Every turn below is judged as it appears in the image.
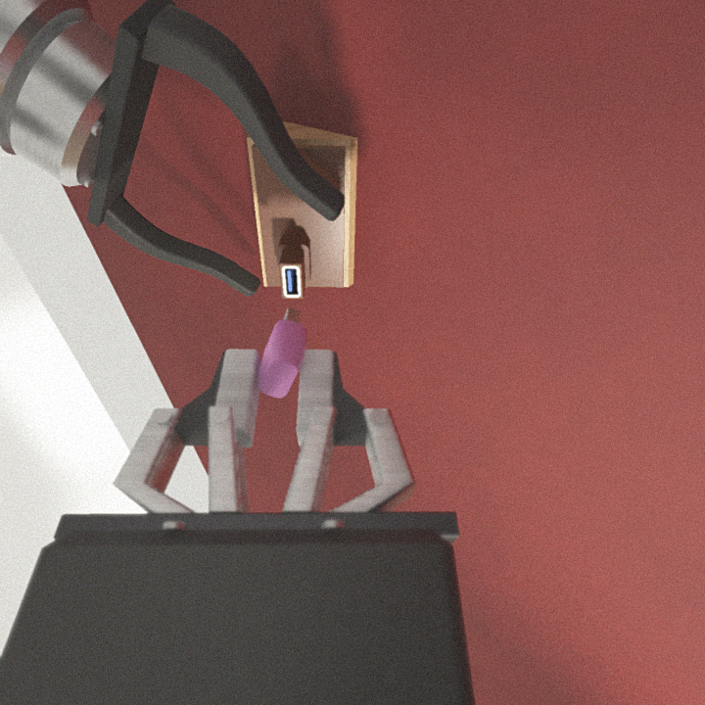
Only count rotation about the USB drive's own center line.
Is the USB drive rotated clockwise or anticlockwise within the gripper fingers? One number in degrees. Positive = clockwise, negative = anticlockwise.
24
